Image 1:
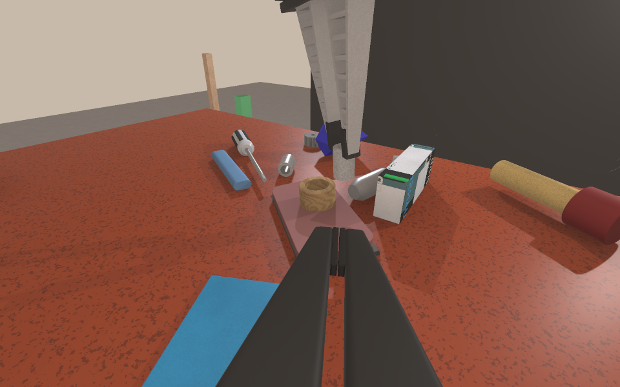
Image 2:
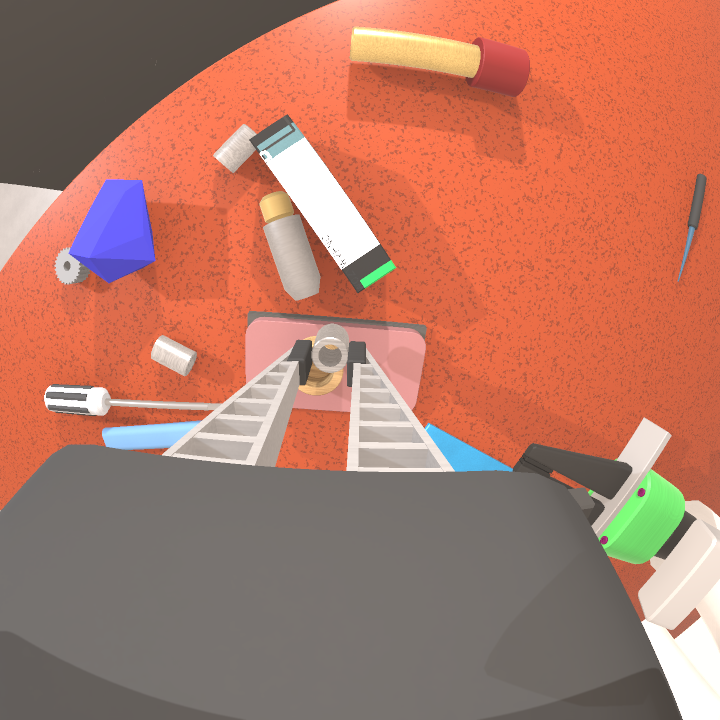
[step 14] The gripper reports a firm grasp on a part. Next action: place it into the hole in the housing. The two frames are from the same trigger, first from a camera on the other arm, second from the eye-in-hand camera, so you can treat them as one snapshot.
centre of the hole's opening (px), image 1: x=316, y=184
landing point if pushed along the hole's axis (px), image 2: x=332, y=335
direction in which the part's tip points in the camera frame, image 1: [0.06, 0.88, 0.46]
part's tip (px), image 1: x=344, y=176
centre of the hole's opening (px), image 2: x=315, y=371
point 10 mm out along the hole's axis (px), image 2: x=314, y=379
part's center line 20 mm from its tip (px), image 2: x=330, y=354
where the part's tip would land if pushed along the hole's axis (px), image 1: x=344, y=183
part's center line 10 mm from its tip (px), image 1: x=343, y=163
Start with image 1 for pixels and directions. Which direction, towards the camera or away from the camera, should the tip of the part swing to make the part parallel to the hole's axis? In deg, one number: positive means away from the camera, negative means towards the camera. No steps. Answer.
+2
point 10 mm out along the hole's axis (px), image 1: x=316, y=171
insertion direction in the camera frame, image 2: [-0.06, -0.36, 0.93]
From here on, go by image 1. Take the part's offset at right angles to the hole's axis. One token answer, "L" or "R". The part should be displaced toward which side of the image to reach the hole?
L
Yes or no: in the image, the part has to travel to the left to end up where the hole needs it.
Yes
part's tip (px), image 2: x=332, y=339
